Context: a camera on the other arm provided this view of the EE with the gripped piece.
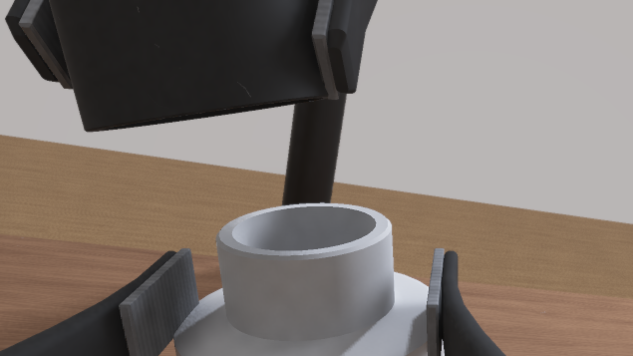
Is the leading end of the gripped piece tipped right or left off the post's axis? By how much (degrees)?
6° right
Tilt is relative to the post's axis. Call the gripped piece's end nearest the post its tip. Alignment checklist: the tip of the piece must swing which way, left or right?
left
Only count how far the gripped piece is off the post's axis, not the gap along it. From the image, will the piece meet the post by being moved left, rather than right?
No
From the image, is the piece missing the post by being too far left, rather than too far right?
Yes
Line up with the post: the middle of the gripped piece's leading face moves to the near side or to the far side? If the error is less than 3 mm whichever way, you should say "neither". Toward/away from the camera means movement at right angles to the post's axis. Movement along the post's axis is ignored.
Far side
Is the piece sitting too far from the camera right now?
No
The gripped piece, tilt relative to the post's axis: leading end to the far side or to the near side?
Near side
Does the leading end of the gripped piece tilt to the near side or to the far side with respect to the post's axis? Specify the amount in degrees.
10° to the near side
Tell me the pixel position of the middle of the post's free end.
(305, 226)
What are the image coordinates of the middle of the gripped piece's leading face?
(217, 113)
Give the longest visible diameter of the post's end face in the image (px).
169
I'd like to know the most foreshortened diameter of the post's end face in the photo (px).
51
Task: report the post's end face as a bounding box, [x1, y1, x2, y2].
[219, 203, 387, 255]
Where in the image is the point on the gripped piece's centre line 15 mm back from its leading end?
(198, 33)
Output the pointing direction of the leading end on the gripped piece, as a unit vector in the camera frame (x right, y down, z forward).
[0.15, 0.96, 0.23]
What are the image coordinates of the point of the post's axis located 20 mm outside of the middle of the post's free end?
(297, 140)
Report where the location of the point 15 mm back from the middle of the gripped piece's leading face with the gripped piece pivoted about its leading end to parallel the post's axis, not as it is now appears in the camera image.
(206, 32)
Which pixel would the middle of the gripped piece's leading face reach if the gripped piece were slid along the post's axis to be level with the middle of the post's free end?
(235, 252)
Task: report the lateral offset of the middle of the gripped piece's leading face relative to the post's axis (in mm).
20.3
